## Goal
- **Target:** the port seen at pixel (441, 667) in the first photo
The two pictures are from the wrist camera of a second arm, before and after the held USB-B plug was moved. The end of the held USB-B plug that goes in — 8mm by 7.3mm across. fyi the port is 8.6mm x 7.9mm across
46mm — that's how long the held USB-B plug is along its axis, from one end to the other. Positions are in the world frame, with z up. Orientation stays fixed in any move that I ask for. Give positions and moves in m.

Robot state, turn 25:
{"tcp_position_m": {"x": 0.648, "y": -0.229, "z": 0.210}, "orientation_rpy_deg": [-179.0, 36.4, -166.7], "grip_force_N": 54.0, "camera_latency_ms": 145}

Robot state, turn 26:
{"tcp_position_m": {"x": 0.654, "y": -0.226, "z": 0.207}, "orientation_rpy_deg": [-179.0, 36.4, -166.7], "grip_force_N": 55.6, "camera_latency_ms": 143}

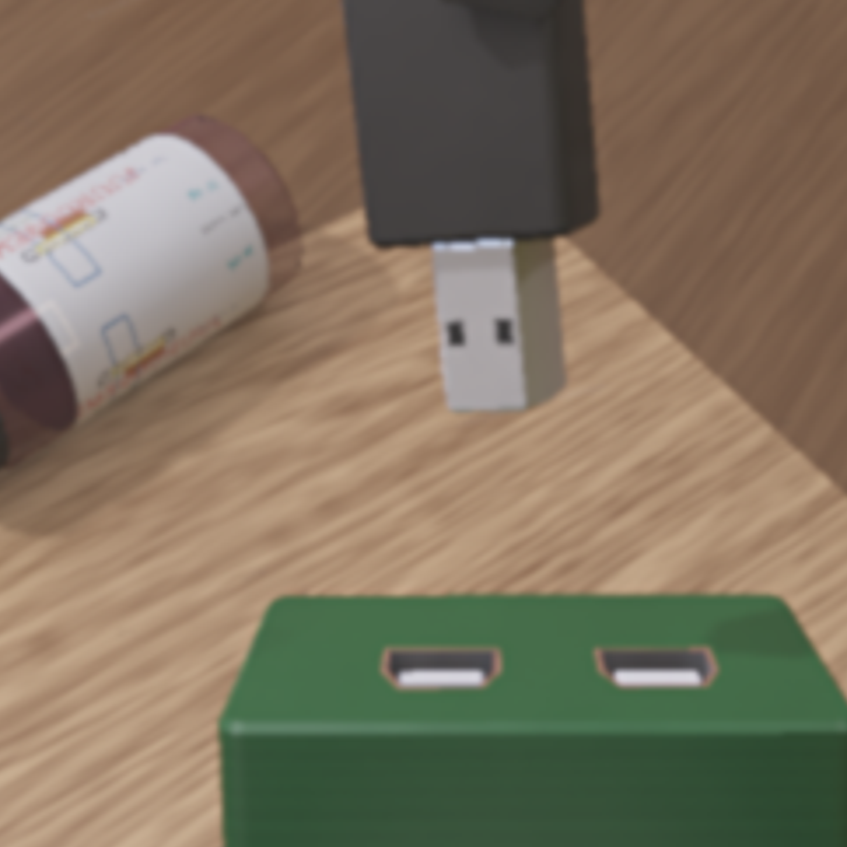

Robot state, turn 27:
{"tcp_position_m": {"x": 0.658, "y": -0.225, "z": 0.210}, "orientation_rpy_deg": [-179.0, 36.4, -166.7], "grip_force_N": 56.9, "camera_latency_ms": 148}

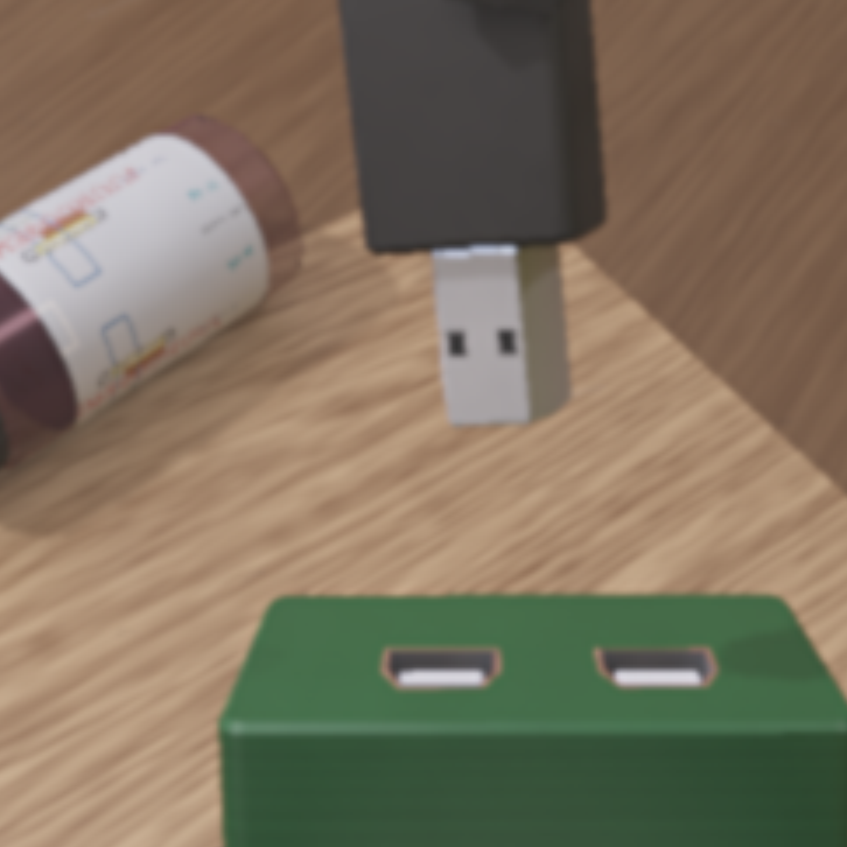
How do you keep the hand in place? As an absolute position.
{"x": 0.658, "y": -0.225, "z": 0.210}

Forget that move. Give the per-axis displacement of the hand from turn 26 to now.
{"x": 0.004, "y": 0.001, "z": 0.003}
